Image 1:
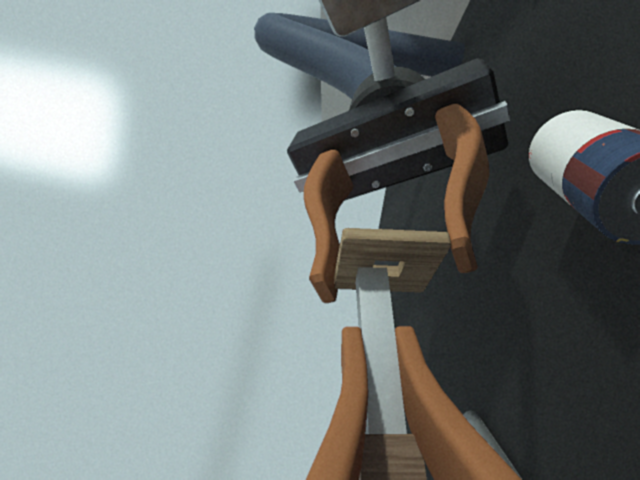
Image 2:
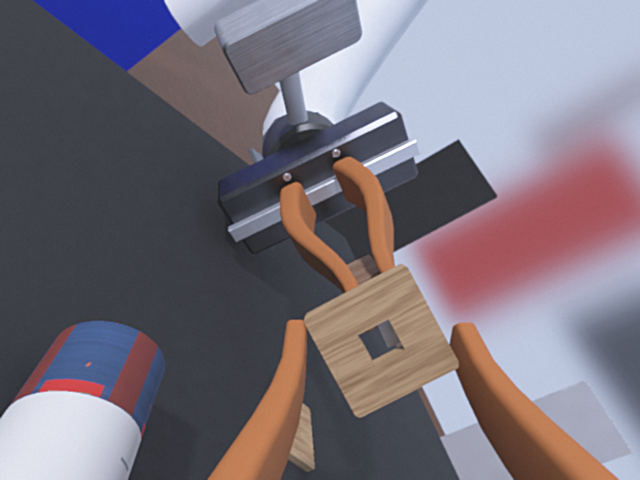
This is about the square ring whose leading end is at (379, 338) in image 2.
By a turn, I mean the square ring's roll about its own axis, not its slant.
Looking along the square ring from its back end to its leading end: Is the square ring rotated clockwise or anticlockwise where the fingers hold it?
Anticlockwise
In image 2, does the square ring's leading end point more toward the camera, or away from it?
Away
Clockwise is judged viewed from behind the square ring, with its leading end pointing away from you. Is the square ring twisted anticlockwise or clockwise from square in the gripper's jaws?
Anticlockwise
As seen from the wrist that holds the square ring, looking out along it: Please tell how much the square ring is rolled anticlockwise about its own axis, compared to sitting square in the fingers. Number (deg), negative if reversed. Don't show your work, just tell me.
29
